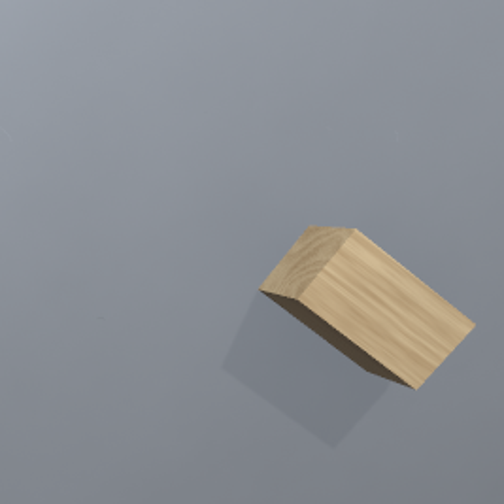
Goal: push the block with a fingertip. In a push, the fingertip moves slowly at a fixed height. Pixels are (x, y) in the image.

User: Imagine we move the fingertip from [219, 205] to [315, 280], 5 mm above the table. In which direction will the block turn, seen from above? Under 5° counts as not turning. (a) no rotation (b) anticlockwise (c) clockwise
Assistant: a
